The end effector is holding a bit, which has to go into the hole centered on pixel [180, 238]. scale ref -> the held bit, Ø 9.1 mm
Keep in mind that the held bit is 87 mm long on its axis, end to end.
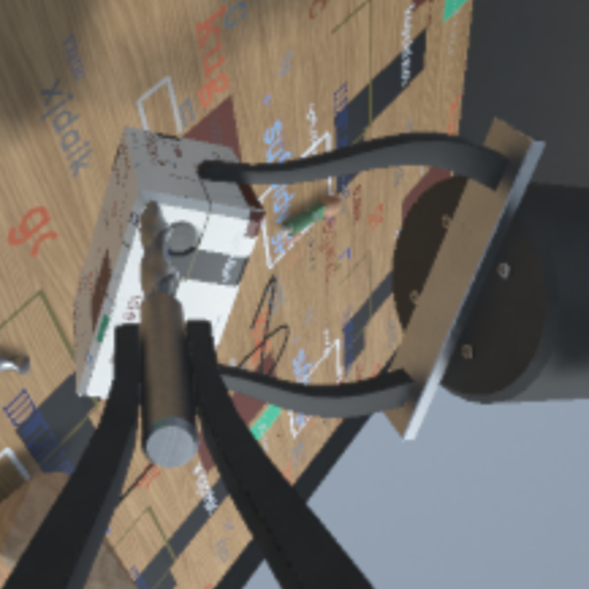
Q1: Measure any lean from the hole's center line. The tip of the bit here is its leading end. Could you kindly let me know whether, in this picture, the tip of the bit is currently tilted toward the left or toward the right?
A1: The tip is tilted toward the right.
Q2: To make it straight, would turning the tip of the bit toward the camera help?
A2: Yes
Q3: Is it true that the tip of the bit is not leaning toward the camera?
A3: Yes
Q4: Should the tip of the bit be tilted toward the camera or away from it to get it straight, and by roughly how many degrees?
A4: Toward the camera, 8°
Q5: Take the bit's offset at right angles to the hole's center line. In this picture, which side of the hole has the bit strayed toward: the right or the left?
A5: It has strayed toward the left.
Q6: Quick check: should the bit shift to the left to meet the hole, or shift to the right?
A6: It should shift to the right.
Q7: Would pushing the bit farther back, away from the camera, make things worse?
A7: No
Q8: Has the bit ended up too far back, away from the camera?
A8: No
